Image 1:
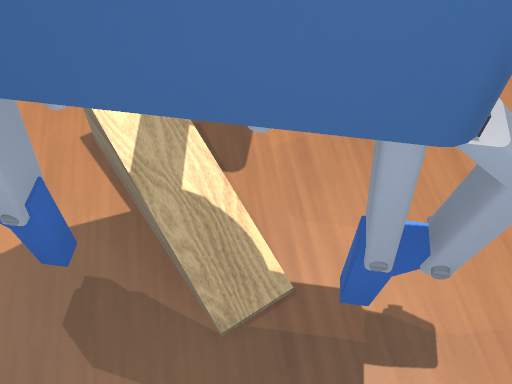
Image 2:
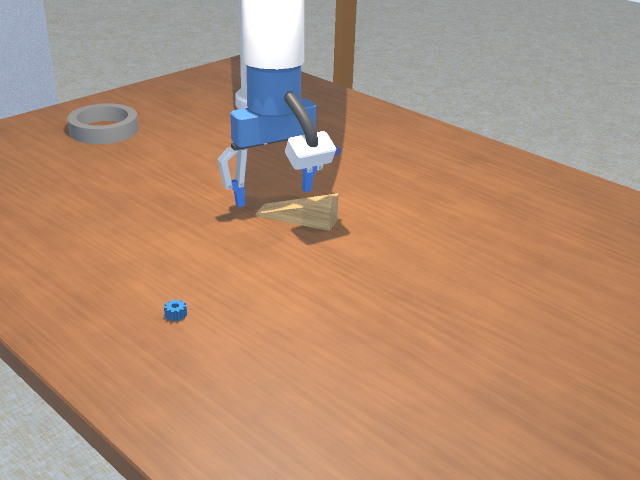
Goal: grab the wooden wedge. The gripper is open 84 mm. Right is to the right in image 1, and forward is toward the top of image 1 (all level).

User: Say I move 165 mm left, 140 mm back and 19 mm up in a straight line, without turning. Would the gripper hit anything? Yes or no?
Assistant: No
